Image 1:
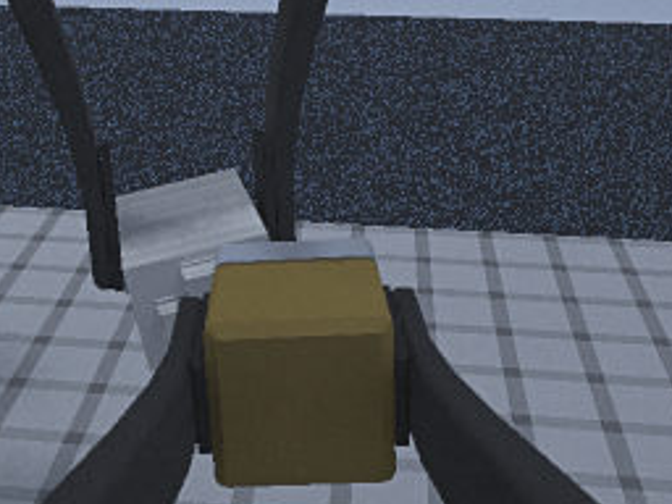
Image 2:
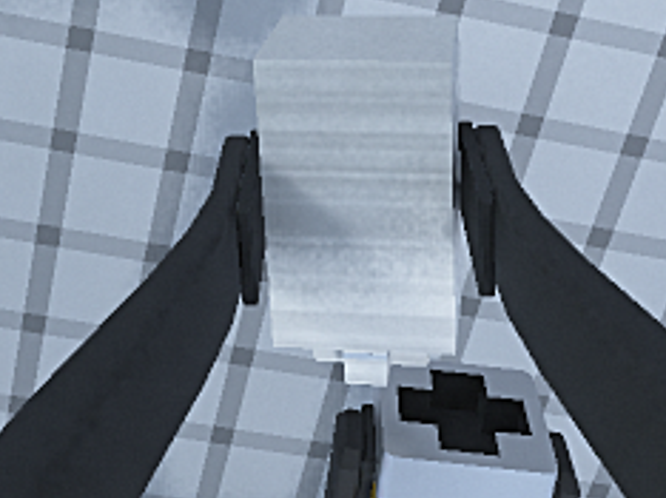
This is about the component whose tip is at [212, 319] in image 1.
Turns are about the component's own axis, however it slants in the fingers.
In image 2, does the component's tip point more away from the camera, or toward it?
Away
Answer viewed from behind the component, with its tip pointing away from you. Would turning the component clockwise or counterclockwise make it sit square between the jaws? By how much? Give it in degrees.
8 deg counterclockwise
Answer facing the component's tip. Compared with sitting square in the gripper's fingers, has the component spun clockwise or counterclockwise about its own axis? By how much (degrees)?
8 deg counterclockwise
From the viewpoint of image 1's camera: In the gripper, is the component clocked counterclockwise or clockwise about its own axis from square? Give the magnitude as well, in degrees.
8 deg counterclockwise
